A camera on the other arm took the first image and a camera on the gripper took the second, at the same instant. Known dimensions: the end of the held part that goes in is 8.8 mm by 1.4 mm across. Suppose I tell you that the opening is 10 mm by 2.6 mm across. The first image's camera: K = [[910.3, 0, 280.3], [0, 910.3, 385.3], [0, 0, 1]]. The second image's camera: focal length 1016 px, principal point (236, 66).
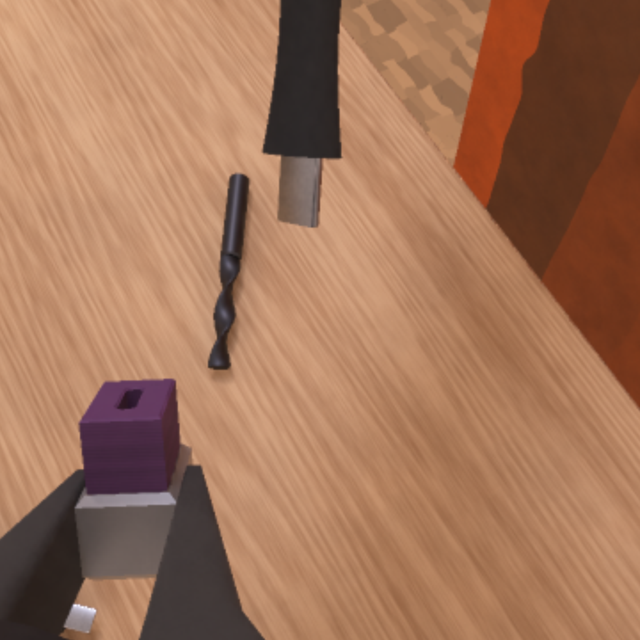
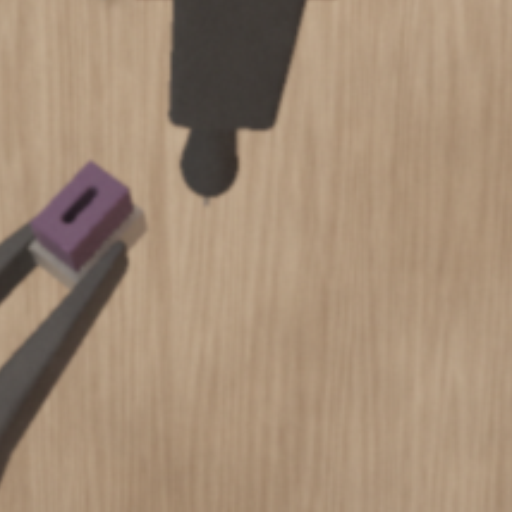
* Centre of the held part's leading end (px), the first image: (297, 224)
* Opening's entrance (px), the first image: (130, 397)
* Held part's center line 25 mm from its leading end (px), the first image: (307, 45)
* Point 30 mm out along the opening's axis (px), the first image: (110, 185)
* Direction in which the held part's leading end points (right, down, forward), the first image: [-0.05, 0.96, 0.29]
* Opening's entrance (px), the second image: (80, 204)
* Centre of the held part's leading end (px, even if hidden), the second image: (206, 185)
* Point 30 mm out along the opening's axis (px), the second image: (58, 135)
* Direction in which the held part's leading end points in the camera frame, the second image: [-0.08, 0.49, 0.87]
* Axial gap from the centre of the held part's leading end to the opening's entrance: 22.4 mm
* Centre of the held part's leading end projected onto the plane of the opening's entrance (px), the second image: (209, 233)
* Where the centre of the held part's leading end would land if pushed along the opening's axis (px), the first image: (302, 368)
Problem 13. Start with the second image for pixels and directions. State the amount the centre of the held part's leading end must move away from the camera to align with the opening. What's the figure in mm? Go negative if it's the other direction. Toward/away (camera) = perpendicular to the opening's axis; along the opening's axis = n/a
+12.1
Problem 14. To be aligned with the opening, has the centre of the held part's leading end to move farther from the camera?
Yes
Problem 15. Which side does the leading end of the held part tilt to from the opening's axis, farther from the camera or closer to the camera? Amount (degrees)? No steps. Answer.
Farther, 4°
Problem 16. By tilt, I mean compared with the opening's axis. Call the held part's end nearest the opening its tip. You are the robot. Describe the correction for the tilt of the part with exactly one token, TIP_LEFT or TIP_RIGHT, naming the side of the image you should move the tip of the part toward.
TIP_RIGHT
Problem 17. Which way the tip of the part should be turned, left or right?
It should be turned to the right.
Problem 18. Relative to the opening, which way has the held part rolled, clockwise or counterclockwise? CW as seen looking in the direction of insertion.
Counterclockwise
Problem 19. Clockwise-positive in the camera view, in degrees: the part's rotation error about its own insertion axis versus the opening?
-38°
